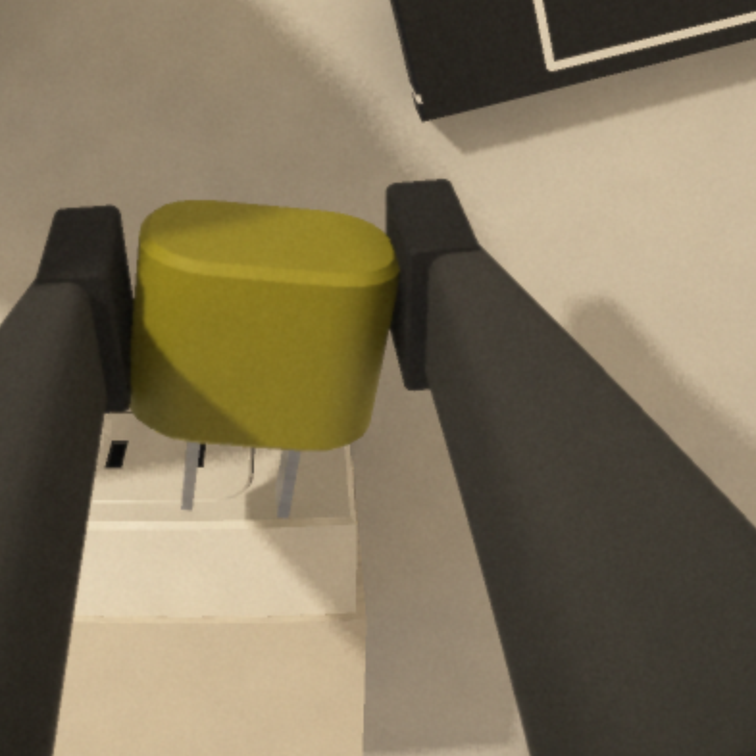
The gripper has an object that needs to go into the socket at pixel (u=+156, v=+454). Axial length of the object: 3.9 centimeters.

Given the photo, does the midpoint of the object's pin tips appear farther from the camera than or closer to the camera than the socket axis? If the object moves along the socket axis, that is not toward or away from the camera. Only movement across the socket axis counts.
Closer
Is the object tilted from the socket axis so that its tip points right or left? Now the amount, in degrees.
10.1 degrees left
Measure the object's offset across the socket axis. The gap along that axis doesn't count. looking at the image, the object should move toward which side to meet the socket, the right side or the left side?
the left side
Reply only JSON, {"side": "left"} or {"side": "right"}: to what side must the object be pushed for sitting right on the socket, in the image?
{"side": "left"}
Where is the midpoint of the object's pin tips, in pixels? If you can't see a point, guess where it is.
(234, 501)
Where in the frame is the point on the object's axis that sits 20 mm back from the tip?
(252, 377)
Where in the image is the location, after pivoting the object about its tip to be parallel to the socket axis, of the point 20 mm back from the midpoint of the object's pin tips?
(223, 376)
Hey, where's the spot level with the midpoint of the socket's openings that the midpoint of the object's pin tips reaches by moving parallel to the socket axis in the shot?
(238, 542)
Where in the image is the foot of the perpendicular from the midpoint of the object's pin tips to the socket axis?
(151, 415)
